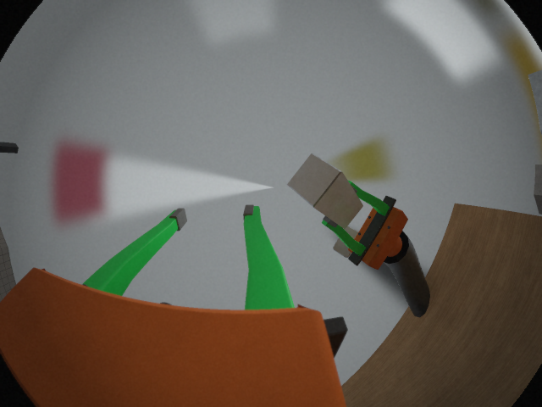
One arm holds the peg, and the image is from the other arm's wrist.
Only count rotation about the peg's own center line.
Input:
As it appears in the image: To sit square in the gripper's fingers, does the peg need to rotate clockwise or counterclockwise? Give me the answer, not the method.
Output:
counterclockwise
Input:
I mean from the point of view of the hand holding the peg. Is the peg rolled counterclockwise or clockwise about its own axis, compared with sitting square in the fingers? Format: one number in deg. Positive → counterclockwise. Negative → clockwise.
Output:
8
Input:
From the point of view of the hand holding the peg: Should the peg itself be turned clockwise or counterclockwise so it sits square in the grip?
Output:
clockwise
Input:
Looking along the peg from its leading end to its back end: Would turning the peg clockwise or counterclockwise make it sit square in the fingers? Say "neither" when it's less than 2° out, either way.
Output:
counterclockwise
